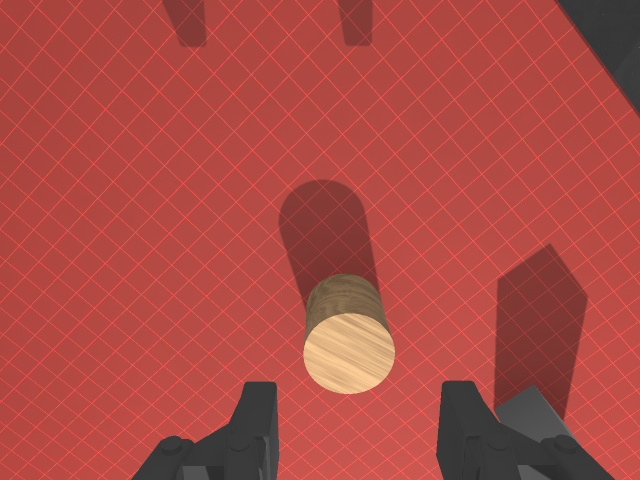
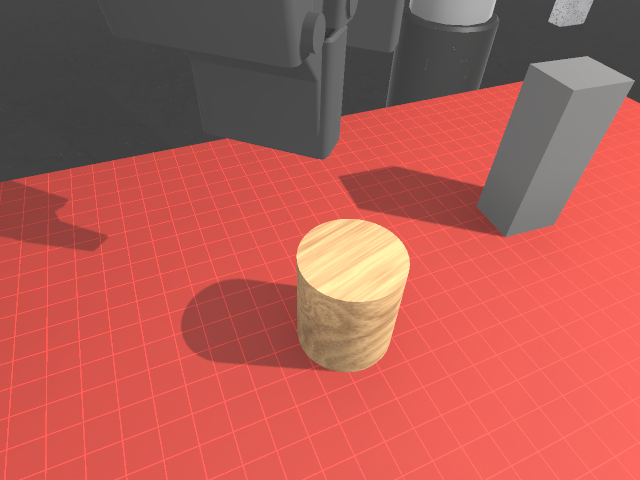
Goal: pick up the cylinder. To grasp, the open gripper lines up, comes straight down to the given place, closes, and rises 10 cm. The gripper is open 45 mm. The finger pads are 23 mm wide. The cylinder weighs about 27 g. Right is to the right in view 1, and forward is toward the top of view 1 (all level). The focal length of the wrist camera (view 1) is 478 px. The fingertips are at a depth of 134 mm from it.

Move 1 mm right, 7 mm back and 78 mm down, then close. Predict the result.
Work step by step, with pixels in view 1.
Open fingertips: (296, 316) and (398, 315)
Their height above the table: 21 mm
Way in: clear.
The fingers overlap it by 21 mm from their tips.
Width at the pads: 36 mm
Once gripped, the pads press on it head-on.
Weight: about 27 g
Center of mass: (346, 329), 8 mm horizontally from the middle of where it's gripped
The pads can hold that.
Answer: It's held firmly, and lifts cleanly.

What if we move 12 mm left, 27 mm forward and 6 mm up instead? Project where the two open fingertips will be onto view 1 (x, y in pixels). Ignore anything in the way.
(226, 343) and (405, 343)
